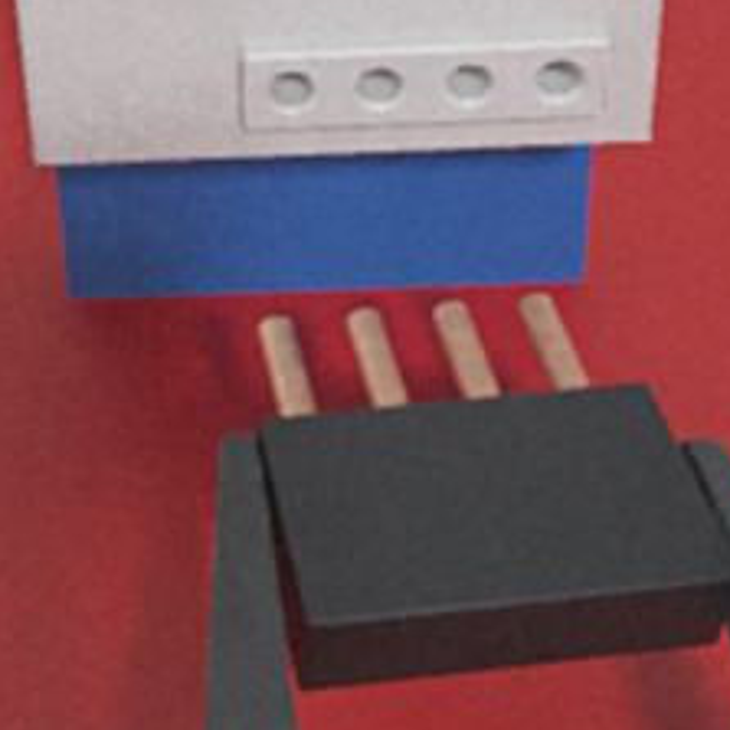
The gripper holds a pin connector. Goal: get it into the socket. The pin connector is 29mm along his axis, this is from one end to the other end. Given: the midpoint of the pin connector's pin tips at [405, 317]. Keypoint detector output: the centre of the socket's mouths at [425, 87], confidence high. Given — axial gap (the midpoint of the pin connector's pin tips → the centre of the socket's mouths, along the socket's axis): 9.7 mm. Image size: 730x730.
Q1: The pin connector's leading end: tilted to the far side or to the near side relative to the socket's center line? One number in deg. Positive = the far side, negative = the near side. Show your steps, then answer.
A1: If it were straight, the pin connector would be seen about 47° from end-on
It's seen about 53° from end-on
Its tail end leans 53 - 47 = 6° to the far side, so its leading end points to the near side
Answer: -6
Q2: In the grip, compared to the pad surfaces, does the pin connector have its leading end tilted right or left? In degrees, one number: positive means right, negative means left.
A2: -7
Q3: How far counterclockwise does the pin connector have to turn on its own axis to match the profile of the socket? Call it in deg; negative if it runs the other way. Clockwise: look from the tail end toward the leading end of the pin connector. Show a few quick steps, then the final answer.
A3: Across its leading end, its midline runs from [259, 330] to [549, 304]
Matched to the socket, that would run from [259, 339] to [550, 295]
So it's rolled about 5° clockwise
Answer: +5
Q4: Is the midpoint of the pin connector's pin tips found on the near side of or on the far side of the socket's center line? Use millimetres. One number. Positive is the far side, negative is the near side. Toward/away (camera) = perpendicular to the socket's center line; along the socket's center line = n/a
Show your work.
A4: Leading end at [405, 317], socket at [425, 87]
Gap along the axis ≈ 9.7 mm
Pushed straight in, it lands at [390, 238]
Its miss has a component of 142.4 px to the far side
Scale that way ≈ 8.4 px/mm
Offset = 142.4 / 8.4 = 17.0 mm
Answer: +17.0
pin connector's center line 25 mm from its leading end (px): [502, 586]
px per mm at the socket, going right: 11.2
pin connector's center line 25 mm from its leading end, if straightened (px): [457, 572]
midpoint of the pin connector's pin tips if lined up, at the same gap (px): [444, 161]
